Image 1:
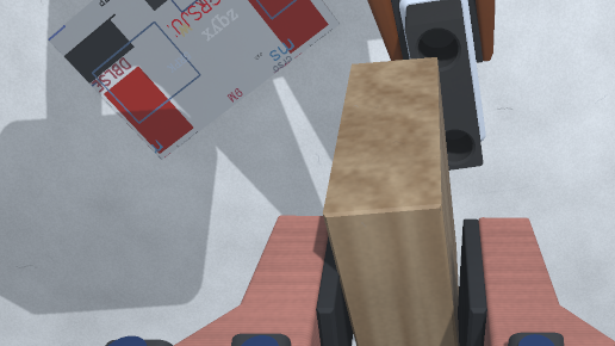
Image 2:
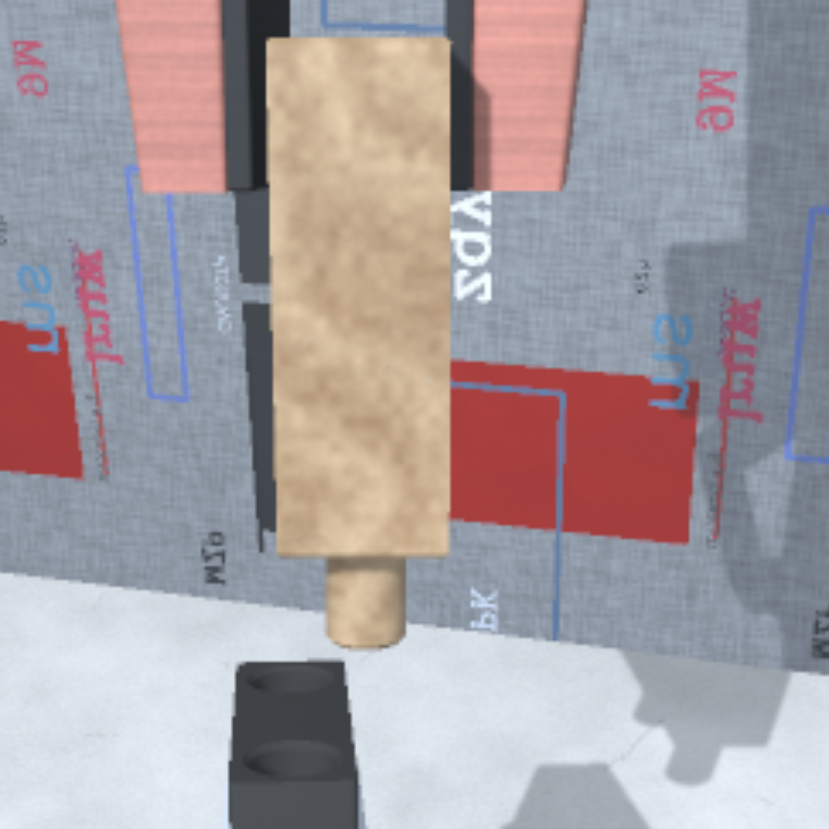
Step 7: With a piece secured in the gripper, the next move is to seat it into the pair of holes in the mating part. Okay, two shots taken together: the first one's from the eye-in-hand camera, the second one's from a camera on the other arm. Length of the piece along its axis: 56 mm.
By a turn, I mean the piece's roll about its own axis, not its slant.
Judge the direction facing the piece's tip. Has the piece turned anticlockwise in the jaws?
no
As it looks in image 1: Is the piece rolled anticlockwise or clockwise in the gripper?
anticlockwise
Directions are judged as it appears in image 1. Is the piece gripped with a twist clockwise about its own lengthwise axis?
no
